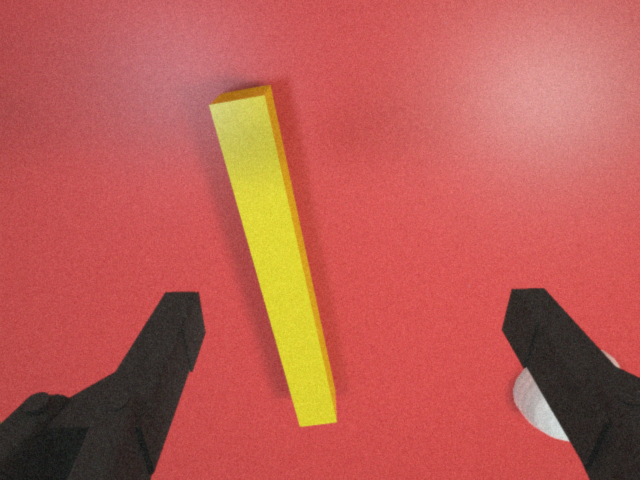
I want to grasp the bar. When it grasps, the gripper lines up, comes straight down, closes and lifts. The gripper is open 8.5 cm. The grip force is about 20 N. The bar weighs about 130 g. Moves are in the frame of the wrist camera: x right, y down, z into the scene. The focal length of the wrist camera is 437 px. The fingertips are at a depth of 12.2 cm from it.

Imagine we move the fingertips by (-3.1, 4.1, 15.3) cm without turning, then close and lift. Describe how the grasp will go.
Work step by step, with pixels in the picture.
Open fingertips: (218, 336) and (353, 335)
Their height above the table: 1.2 cm
Way in: clear.
The fingers overlap it by 1.5 cm from their tips.
Width at the pads: 2.6 cm
Once gripped, the pads press on it about 5° from head-on.
Weight: about 130 g
Center of mass: (287, 282), 4.2 cm horizontally from the middle of where it's gripped
The pads can hold that.
Answer: It's held firmly, and lifts cleanly.

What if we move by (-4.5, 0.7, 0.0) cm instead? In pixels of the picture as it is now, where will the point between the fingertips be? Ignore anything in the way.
(193, 334)

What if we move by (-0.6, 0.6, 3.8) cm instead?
(331, 309)

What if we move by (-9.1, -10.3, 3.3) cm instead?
(91, 4)

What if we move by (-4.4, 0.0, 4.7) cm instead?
(232, 291)

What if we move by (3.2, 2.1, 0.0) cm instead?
(469, 386)

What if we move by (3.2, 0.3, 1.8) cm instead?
(449, 310)

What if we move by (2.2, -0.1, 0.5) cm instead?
(429, 305)
